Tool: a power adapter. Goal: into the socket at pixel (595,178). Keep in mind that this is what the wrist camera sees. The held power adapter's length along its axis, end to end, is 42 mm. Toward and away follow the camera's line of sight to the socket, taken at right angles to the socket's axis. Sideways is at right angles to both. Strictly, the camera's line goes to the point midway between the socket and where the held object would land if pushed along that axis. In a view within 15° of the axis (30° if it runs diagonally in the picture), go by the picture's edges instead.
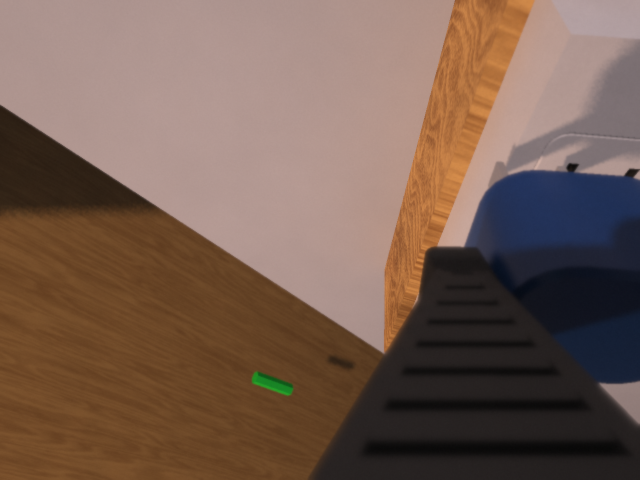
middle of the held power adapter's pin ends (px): (524, 175)
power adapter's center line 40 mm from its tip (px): (593, 327)
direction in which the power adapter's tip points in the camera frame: [0.10, -0.67, 0.74]
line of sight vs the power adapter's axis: 38.7°
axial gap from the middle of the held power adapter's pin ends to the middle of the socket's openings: 1.9 mm
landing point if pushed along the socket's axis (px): (523, 169)
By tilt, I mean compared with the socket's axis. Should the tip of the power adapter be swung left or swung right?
It should be swung right.
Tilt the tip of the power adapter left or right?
Right
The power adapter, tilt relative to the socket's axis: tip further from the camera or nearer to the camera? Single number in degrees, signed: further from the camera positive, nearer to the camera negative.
6.5
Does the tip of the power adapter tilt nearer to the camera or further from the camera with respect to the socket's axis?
further
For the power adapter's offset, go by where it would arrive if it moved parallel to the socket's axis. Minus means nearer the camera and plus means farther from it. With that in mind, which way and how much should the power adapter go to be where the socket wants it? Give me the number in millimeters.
+10.3 mm
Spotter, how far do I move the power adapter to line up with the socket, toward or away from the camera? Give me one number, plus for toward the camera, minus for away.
-10.3 mm
